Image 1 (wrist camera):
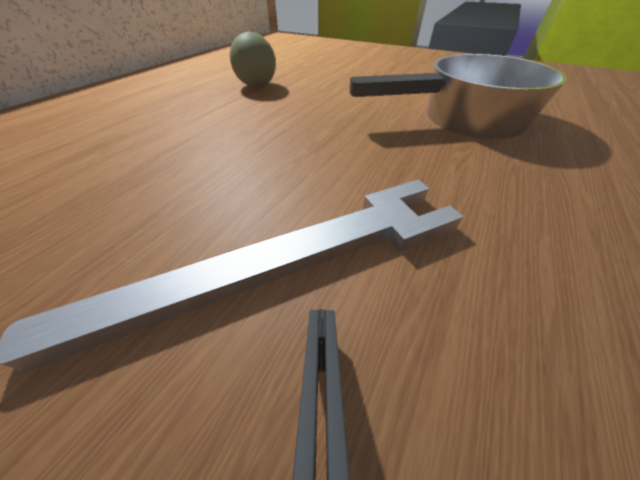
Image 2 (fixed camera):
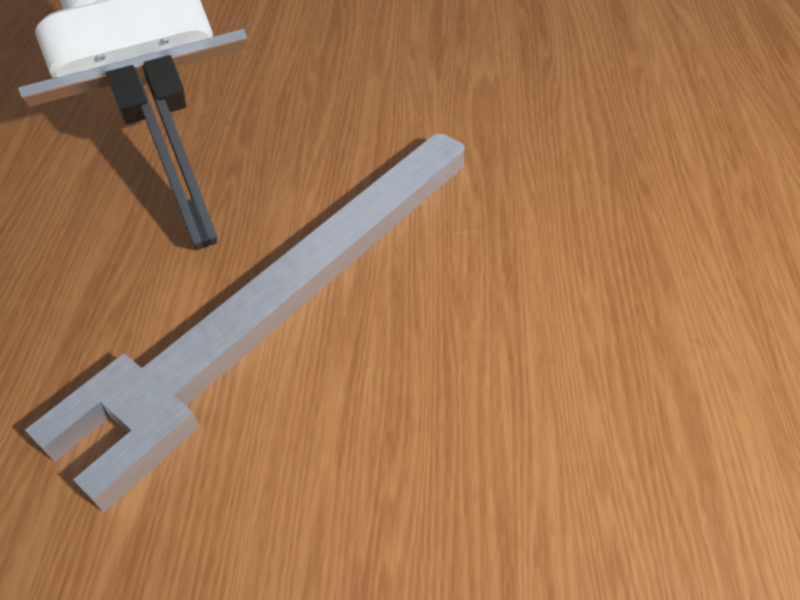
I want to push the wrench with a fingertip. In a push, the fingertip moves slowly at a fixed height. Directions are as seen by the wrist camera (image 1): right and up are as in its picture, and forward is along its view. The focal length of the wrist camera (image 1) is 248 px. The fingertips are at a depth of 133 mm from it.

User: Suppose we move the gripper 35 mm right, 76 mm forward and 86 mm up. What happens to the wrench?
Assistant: It slides, and turns counterclockwise by about 20° (seen from above).

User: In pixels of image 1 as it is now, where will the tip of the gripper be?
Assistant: (363, 191)

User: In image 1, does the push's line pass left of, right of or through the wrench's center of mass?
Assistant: Right of it

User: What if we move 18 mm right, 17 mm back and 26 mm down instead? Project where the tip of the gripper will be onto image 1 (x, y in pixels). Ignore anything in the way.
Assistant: (360, 391)
